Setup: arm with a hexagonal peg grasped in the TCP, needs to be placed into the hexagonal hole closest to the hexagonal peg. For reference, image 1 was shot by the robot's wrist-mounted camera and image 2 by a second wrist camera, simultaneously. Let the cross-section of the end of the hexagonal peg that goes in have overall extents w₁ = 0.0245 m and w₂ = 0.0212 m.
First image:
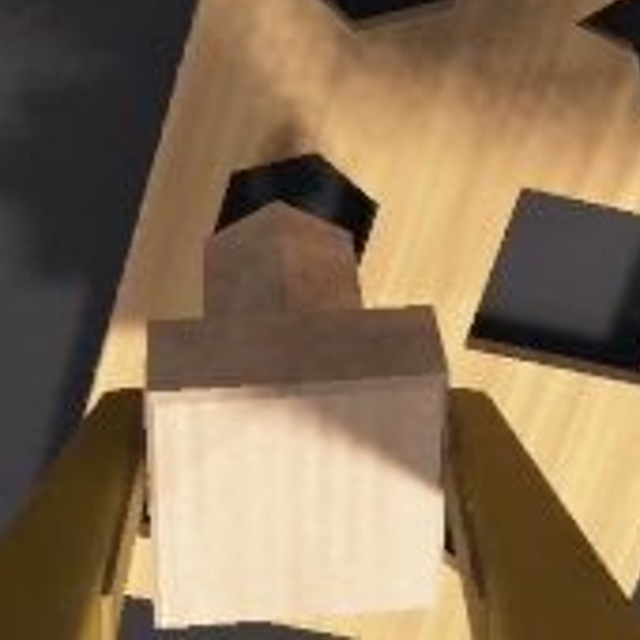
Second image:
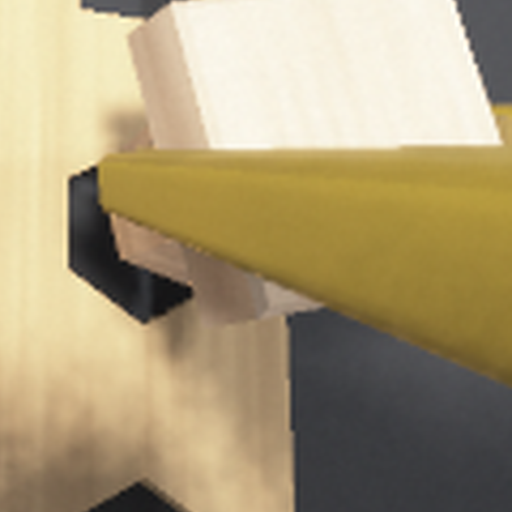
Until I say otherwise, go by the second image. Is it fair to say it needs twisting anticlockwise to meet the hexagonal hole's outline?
No
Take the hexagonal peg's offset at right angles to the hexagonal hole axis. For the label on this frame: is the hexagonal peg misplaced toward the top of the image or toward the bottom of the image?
Top
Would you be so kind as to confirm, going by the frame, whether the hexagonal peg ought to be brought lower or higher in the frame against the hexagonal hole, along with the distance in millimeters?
Lower, 2.3 mm
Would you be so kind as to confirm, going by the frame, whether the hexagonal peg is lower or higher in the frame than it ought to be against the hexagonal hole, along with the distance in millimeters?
Higher, 2.3 mm
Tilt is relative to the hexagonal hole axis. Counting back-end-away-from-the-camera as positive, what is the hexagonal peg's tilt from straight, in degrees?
-3 degrees
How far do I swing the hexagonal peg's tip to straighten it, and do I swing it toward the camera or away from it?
3°, toward the camera
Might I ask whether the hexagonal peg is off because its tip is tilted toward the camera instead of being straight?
No
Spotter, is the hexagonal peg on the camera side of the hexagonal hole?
No
